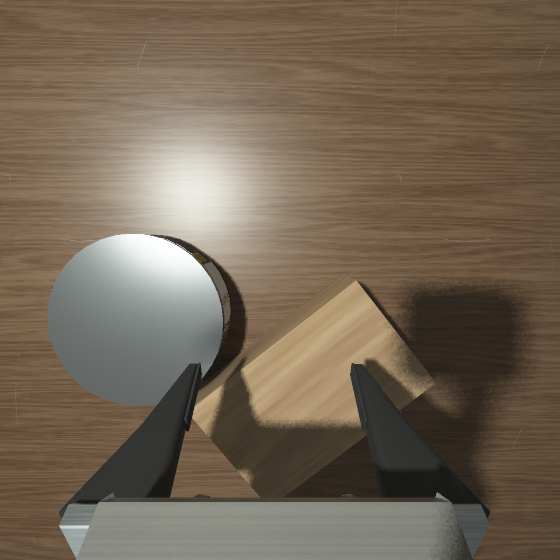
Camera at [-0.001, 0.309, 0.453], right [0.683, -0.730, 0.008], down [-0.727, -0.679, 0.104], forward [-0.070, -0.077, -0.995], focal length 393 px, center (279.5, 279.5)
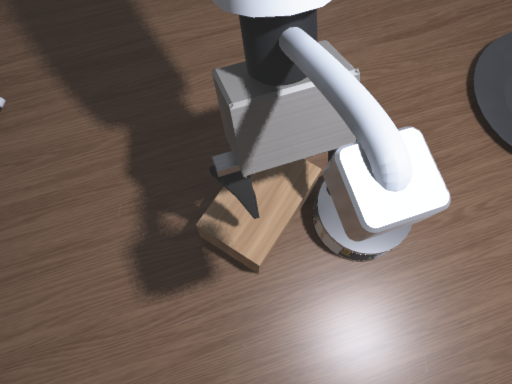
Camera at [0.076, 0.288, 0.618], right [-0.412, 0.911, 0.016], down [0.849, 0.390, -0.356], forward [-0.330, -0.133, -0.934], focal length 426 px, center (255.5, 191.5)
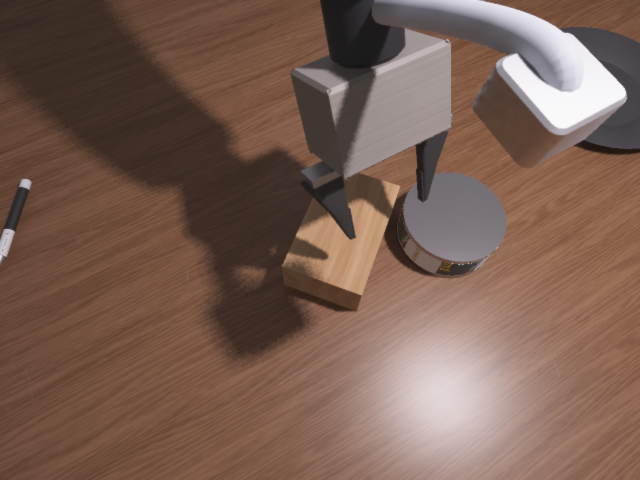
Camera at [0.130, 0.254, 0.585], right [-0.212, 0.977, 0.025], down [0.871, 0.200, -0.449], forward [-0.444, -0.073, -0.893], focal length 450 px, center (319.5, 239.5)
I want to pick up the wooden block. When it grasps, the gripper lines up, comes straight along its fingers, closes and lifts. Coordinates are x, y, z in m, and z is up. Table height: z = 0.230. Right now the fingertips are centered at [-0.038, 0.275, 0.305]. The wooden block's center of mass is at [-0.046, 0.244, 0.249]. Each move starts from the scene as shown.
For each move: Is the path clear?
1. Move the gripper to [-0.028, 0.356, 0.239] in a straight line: No
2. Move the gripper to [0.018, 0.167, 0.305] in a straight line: Yes
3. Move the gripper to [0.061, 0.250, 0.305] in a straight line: Yes
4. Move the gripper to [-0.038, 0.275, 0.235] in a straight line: No
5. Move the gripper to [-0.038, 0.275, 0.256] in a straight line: No
